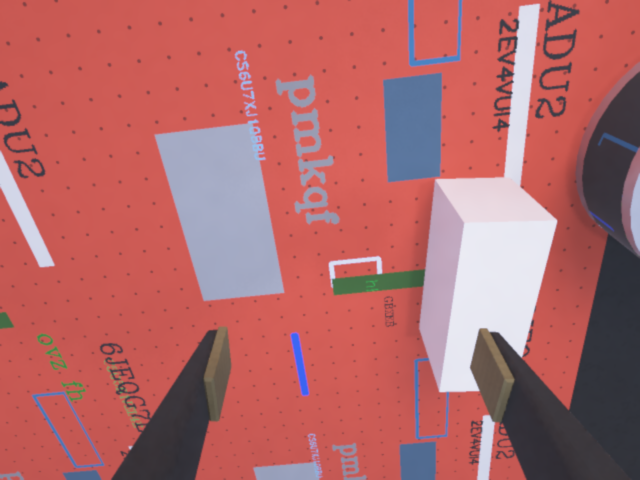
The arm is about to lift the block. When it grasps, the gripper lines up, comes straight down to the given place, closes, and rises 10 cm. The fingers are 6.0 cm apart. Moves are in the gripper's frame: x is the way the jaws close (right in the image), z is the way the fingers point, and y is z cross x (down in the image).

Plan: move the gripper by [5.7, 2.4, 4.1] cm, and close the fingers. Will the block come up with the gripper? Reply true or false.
false

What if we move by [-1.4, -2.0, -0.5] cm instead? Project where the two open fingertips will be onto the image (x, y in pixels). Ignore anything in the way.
[152, 290] and [431, 293]

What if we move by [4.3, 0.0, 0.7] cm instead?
[399, 328] and [627, 329]

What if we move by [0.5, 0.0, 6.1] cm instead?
[270, 232] and [433, 234]
